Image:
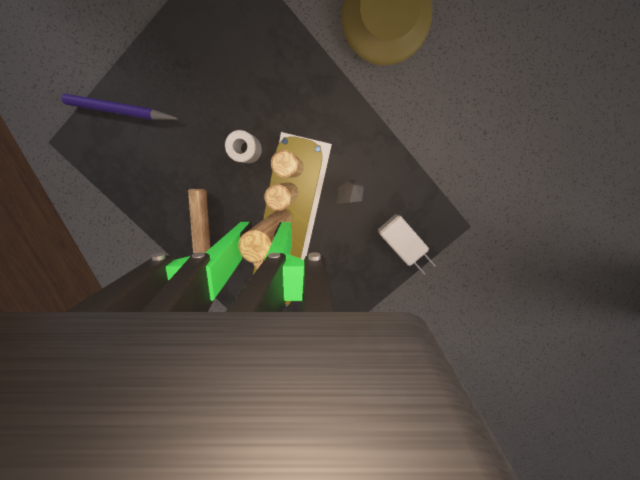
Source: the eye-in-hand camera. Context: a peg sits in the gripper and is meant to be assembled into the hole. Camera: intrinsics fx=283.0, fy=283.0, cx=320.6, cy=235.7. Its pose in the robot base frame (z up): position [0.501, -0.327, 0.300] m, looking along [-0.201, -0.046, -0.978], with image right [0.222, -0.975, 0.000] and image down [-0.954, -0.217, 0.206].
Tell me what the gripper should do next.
It's lined up and straight, so push it straight in.
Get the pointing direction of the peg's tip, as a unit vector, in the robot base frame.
[0.00, 0.00, -1.00]
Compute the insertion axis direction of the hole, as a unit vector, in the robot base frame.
[0.00, 0.00, -1.00]
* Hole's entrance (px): [283, 216]
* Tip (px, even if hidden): [282, 218]
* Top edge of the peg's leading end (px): [282, 209]
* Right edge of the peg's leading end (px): [290, 218]
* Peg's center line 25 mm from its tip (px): [277, 223]
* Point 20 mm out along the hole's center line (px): [280, 220]
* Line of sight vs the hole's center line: 11°
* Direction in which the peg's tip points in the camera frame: [0.00, -0.21, 0.98]
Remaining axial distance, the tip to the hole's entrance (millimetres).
Hard to tell from nearly end-on: about 0 to 23 mm. A side view would help.
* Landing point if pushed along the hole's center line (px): [283, 216]
